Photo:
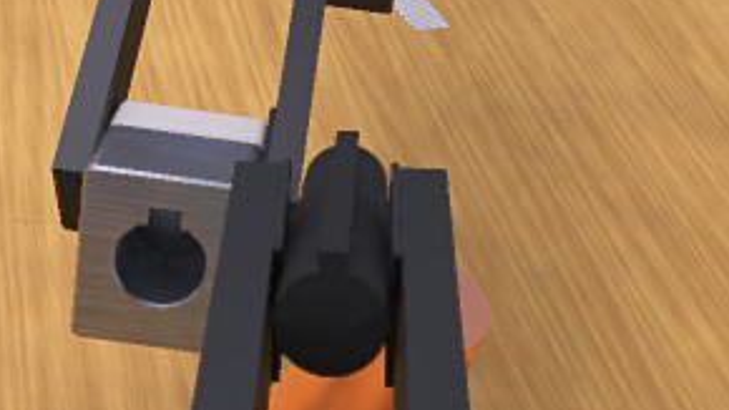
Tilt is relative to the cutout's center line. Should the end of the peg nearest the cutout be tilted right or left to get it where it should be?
left

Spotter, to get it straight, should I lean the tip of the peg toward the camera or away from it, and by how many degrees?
Toward the camera, 8°

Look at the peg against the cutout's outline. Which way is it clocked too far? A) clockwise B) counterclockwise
B

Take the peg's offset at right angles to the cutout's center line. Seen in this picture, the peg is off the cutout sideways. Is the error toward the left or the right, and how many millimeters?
Toward the right, 20.2 mm

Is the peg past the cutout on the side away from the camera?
No
